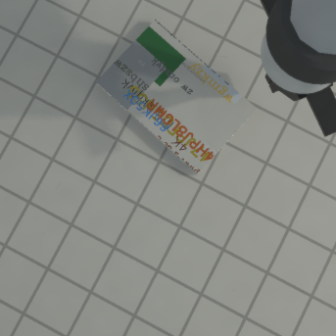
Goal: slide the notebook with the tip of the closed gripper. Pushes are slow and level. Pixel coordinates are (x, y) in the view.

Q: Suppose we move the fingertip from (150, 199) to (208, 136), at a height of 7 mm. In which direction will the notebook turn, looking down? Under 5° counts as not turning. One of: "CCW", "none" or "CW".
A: CCW
